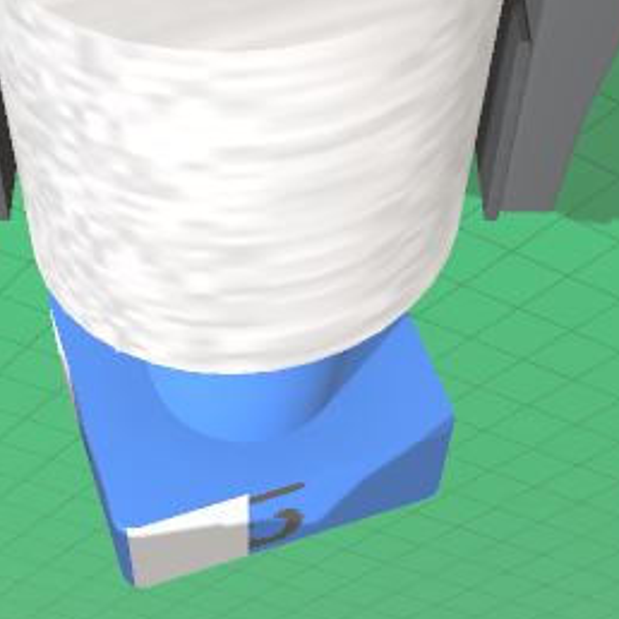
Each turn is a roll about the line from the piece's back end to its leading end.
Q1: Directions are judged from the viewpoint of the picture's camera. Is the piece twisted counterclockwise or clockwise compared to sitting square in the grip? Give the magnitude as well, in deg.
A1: 18° counterclockwise
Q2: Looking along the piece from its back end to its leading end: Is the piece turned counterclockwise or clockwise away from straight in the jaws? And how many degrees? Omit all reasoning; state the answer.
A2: 18° counterclockwise
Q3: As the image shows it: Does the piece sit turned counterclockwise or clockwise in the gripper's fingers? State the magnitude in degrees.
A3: 18° counterclockwise
